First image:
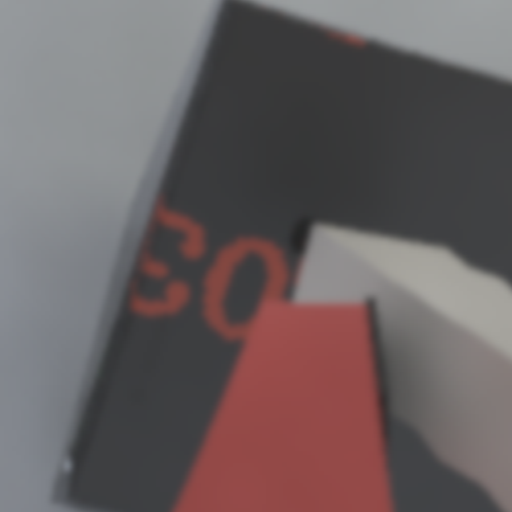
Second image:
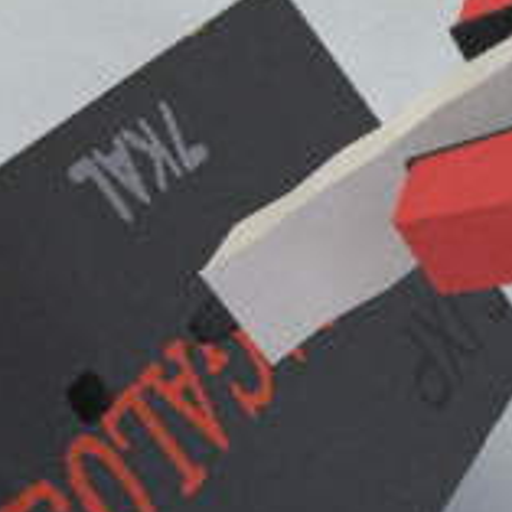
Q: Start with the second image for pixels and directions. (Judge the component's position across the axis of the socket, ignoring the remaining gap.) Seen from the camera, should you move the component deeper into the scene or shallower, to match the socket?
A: Shallower
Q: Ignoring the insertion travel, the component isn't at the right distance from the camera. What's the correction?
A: Bring it closer to the camera.
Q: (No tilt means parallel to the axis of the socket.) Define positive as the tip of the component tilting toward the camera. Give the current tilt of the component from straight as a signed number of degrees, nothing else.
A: 10.9
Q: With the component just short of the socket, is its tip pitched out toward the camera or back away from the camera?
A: Out toward the camera
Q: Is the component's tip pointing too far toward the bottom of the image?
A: Yes
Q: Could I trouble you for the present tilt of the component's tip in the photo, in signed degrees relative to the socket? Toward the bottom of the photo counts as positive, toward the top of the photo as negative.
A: +1.8°
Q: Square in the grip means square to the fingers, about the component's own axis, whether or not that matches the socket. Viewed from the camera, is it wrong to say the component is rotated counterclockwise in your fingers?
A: Yes
